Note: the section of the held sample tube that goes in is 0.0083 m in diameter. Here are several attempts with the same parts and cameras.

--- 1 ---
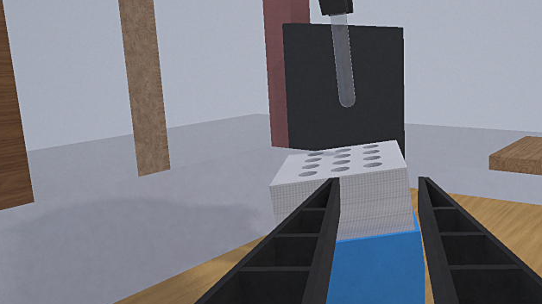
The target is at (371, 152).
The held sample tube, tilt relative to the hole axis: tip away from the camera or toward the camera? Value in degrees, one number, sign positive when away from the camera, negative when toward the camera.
-7

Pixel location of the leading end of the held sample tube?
(348, 106)

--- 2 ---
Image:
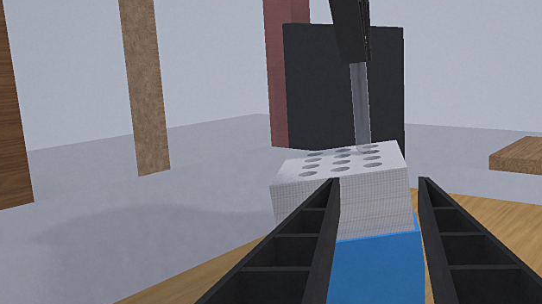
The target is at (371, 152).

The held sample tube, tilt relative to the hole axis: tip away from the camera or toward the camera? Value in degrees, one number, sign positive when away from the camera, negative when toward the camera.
1

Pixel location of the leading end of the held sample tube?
(364, 153)

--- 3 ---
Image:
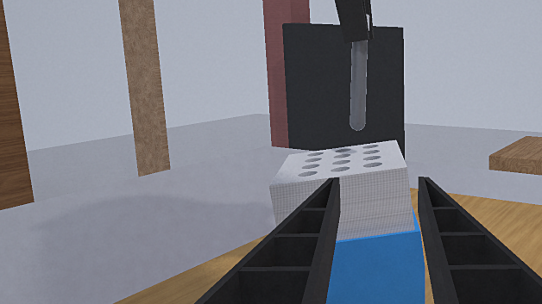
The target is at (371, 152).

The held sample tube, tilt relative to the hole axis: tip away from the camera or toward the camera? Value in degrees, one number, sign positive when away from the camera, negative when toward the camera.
-14

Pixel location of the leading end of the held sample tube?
(357, 130)

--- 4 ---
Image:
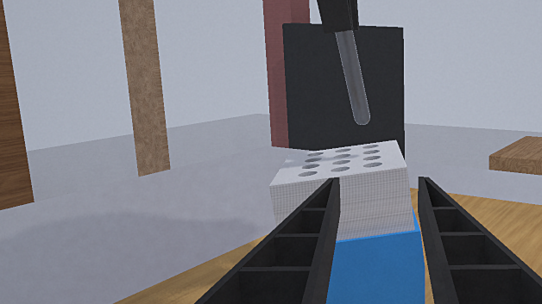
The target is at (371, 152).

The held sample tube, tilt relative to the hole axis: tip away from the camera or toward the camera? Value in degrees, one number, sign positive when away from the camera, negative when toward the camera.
14

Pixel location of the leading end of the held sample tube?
(363, 124)

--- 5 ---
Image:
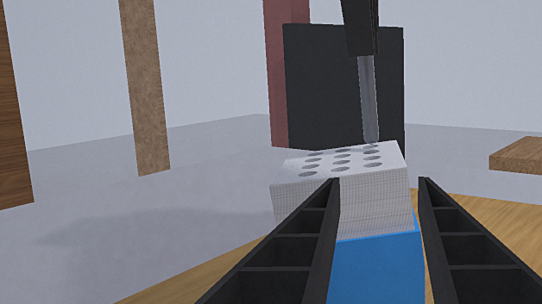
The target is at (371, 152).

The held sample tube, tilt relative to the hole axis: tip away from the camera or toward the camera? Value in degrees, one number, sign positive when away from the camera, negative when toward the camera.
3

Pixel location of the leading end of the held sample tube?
(371, 144)
